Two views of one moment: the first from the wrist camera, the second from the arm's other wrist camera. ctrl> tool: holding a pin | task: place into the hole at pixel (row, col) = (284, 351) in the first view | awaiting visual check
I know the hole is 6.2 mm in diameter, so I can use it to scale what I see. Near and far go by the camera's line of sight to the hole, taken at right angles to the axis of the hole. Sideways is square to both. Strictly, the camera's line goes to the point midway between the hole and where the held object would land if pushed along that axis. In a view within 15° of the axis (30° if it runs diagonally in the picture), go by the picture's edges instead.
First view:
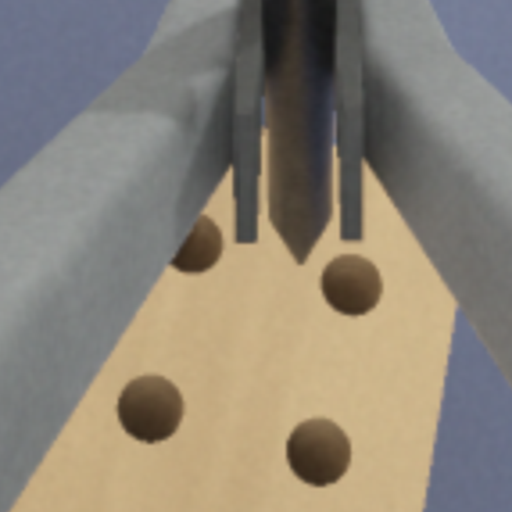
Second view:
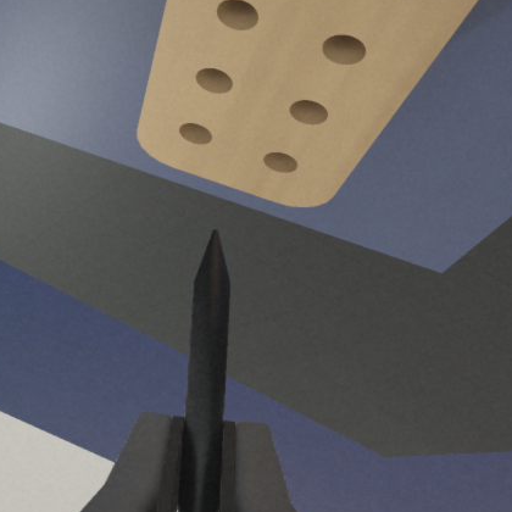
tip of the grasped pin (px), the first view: (300, 261)
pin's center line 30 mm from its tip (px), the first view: (299, 59)
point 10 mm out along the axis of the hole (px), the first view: (373, 246)
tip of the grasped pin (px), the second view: (215, 230)
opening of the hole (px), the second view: (195, 133)
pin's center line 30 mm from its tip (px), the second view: (202, 439)
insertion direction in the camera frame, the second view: [0.29, -0.78, 0.56]
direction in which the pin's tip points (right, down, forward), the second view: [0.09, -0.89, 0.45]
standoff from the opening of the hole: 21 mm
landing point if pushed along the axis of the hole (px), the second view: (245, 124)
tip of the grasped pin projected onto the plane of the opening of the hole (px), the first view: (259, 342)
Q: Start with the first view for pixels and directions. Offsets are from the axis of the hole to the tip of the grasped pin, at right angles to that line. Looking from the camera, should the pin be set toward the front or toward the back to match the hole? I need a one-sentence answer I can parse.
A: It should be set toward the back.
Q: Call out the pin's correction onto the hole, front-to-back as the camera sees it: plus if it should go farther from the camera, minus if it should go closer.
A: +10 mm
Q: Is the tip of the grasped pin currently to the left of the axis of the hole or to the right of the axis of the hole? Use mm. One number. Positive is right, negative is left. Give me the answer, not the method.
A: -5
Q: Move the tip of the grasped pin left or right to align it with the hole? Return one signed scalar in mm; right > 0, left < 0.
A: 5
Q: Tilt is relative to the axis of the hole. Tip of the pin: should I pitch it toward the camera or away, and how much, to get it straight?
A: Away, 3.5°
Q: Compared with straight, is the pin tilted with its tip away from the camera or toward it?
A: It's tilted with its tip toward the camera.
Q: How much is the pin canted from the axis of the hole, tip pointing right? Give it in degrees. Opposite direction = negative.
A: 13.9
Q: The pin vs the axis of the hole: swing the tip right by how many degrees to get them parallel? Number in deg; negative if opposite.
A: -13.9
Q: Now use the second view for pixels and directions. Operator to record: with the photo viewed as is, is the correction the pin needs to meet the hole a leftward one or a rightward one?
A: Leftward
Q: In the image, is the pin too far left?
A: No
